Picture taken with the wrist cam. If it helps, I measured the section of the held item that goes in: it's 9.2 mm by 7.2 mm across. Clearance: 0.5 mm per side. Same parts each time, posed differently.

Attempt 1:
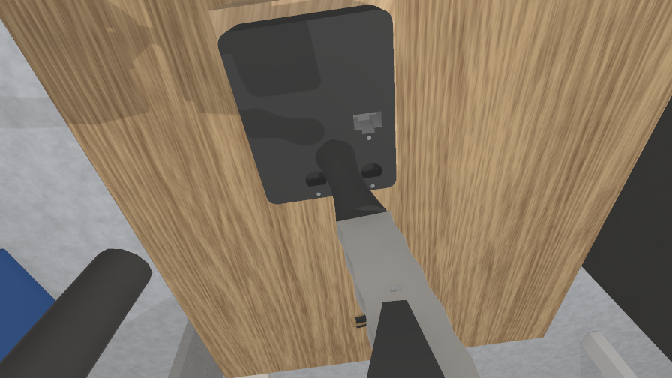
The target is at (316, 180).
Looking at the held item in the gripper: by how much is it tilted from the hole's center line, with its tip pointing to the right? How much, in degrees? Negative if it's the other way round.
-7
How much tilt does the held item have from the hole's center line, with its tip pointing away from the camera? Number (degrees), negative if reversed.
0
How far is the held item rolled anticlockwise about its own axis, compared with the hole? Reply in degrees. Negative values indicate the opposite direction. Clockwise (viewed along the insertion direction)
-3
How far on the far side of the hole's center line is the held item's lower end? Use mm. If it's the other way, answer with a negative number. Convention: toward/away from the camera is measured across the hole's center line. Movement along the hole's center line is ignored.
-23.5
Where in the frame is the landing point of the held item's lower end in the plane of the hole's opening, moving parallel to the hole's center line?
(330, 135)
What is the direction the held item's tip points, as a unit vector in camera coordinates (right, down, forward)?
[-0.21, -0.54, 0.82]

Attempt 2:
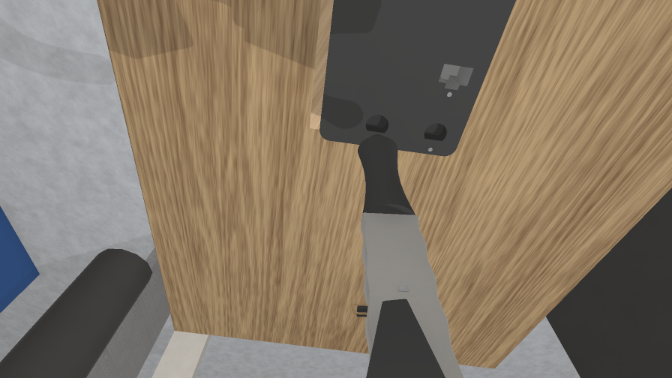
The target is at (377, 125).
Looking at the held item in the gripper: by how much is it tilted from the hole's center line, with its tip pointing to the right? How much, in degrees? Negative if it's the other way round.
0
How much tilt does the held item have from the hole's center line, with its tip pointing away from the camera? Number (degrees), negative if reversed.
0
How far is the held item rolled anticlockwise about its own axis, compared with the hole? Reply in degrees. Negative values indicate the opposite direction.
6
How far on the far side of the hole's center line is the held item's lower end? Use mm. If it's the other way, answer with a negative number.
0.1
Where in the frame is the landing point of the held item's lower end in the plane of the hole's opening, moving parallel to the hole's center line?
(374, 126)
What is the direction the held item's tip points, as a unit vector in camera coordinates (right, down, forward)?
[0.03, -0.57, 0.82]

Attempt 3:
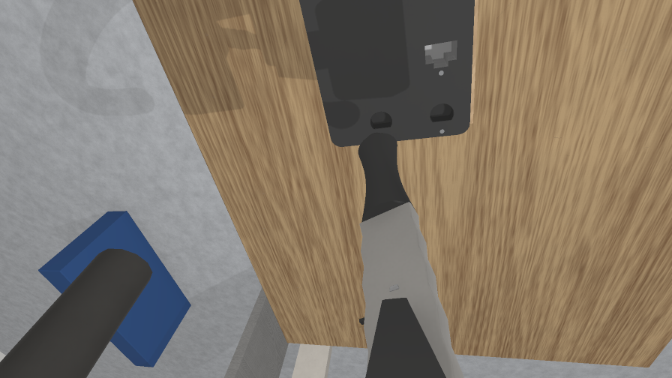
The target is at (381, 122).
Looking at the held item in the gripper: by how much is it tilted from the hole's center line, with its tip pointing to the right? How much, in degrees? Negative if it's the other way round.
-7
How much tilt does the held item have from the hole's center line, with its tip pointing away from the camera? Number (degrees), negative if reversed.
0
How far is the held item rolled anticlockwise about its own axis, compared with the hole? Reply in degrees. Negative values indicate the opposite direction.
21
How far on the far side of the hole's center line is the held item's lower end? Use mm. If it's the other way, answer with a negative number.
-1.2
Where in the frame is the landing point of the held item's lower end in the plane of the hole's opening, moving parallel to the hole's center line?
(379, 119)
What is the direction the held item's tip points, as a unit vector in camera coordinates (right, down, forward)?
[0.03, -0.57, 0.82]

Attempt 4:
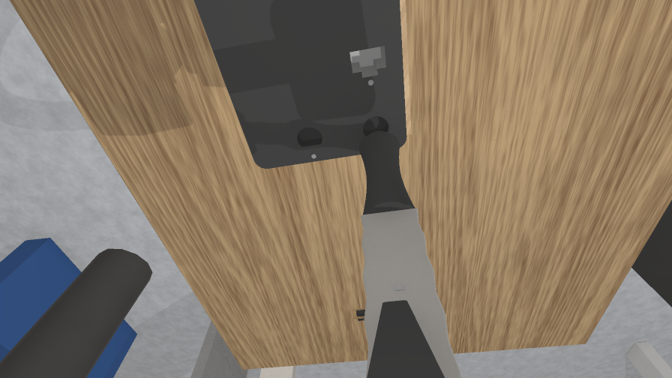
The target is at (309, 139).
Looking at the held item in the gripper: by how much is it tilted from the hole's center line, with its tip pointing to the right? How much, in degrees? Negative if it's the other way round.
3
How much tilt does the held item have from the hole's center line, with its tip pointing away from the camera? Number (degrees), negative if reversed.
-1
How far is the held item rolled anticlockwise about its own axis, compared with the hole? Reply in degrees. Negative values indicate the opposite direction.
1
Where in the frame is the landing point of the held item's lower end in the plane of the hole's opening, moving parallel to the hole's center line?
(377, 138)
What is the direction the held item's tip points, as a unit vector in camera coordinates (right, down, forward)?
[0.03, -0.58, 0.81]
